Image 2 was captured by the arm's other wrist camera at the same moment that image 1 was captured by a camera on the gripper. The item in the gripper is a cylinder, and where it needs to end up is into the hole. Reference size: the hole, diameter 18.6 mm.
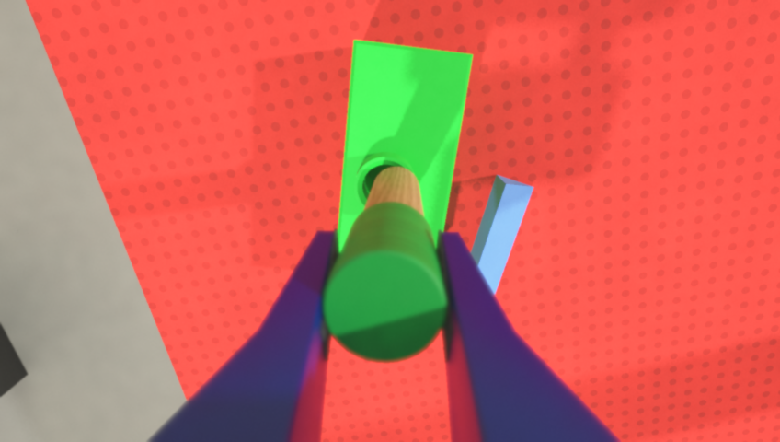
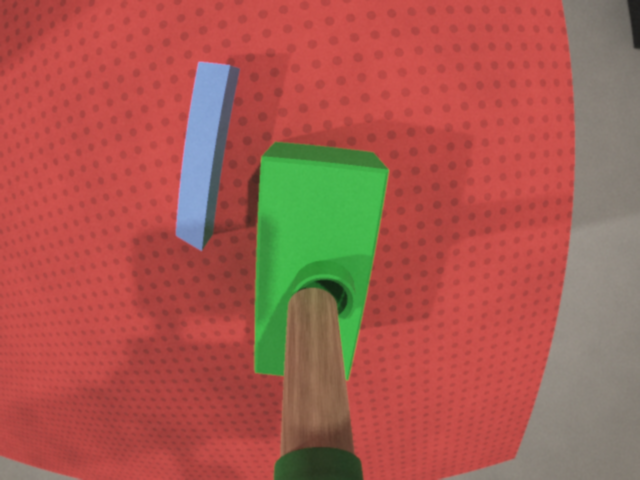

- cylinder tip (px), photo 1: [396, 189]
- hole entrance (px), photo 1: [385, 188]
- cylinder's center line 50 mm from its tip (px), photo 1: [392, 225]
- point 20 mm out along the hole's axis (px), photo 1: [384, 202]
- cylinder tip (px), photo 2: [312, 308]
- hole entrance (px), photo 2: [323, 303]
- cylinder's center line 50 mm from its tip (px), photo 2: [316, 418]
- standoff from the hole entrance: 3.1 mm
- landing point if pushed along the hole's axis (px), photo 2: [312, 303]
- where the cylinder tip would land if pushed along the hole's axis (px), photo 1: [396, 187]
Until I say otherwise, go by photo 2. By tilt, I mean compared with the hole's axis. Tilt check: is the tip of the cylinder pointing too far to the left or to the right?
left
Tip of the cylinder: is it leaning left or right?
Left.
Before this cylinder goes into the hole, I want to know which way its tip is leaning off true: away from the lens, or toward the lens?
Toward the lens
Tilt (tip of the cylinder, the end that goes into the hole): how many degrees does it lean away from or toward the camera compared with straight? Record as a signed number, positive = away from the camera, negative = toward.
-3.3°
